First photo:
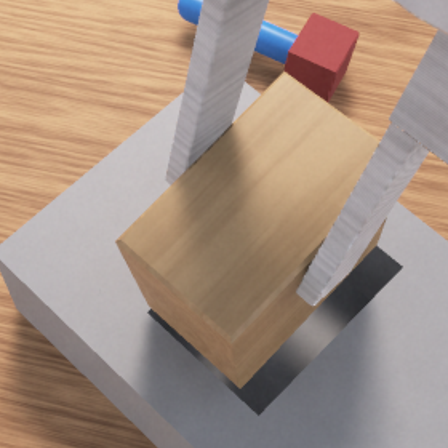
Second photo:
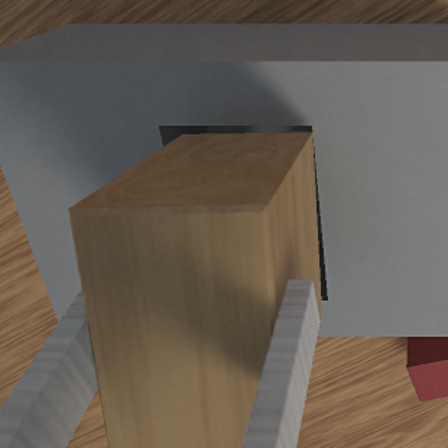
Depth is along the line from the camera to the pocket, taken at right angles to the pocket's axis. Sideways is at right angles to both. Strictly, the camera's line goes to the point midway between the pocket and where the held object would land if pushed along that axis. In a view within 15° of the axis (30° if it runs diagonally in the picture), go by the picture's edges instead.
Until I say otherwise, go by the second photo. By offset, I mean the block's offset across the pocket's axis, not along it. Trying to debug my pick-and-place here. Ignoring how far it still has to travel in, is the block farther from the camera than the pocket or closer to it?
Closer

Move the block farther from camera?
Yes

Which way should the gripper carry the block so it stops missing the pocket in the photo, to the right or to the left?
It should carry it to the left.

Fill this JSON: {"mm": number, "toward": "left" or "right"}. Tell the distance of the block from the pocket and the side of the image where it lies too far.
{"mm": 2.0, "toward": "right"}

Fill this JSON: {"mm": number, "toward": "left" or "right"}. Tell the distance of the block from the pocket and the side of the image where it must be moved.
{"mm": 2.0, "toward": "left"}

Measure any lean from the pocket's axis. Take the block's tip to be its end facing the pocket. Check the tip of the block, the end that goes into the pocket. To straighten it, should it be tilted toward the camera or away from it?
Toward the camera
